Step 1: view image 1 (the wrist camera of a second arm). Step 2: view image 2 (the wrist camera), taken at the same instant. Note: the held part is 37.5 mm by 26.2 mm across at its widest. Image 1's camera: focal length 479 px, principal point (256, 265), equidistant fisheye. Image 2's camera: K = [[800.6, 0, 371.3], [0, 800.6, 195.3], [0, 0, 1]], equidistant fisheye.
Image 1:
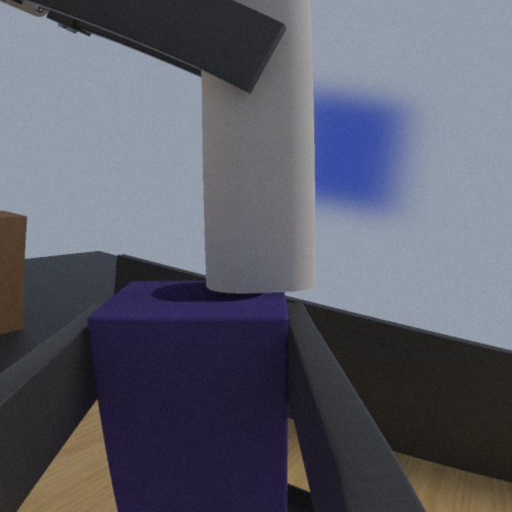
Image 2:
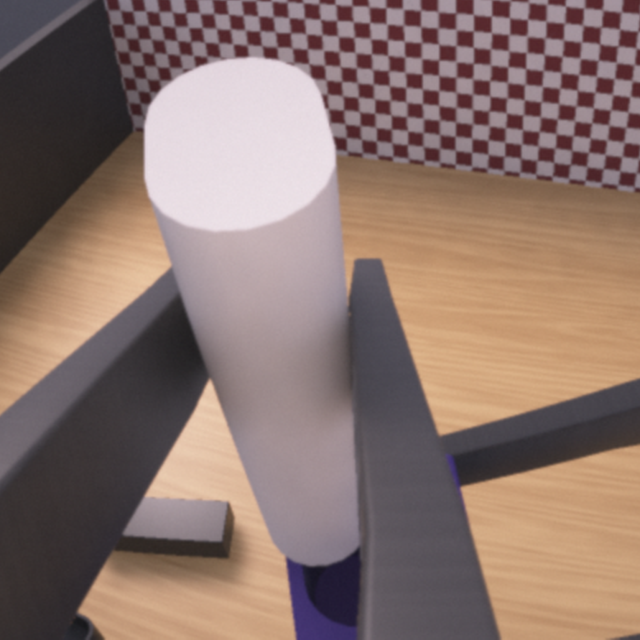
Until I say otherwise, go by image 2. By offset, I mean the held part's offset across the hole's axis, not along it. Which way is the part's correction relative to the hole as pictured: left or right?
Right
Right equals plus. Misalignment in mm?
-7.9 mm
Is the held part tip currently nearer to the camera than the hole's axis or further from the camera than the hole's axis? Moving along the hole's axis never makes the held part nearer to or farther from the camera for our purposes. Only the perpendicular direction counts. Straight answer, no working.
Further
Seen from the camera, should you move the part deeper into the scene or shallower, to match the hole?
Shallower
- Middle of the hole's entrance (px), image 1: (208, 291)
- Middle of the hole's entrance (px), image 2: (354, 556)
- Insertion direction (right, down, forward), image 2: [0.02, 0.71, 0.70]
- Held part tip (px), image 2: (313, 499)
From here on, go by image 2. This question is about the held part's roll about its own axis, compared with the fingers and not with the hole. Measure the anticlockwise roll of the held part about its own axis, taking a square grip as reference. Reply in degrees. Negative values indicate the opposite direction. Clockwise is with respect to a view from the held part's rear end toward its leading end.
+13
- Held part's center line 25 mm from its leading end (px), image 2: (303, 457)
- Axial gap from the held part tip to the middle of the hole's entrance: 0.3 mm
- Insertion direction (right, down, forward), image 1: [0.02, 0.98, 0.18]
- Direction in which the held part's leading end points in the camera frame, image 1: [0.02, 0.99, 0.17]
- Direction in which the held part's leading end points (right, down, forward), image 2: [0.03, 0.71, 0.70]
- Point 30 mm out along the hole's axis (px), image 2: (349, 511)
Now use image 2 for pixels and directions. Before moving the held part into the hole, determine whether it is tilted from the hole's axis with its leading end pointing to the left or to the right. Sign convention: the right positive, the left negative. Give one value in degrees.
+1
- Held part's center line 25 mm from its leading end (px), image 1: (259, 211)
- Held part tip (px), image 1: (260, 284)
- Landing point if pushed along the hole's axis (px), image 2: (313, 500)
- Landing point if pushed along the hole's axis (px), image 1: (260, 285)
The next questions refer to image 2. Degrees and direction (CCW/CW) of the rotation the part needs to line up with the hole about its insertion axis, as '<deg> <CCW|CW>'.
3 CW
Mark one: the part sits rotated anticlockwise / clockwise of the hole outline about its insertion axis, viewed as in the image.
anticlockwise
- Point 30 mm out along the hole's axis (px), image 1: (204, 199)
